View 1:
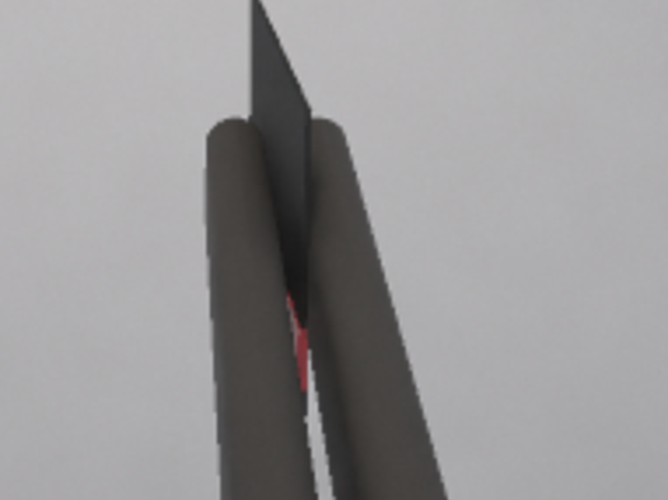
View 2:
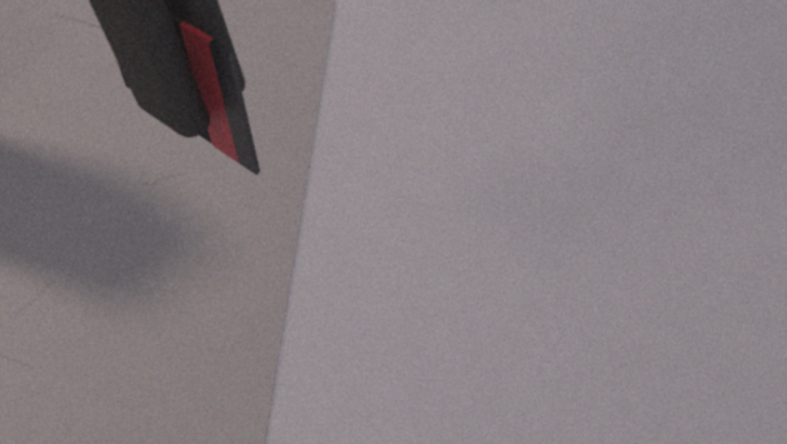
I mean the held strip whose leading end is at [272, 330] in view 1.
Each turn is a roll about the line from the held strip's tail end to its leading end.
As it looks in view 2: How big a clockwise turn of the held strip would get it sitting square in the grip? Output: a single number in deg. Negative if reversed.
-6
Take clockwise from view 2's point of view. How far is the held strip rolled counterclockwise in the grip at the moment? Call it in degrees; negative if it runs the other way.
-6
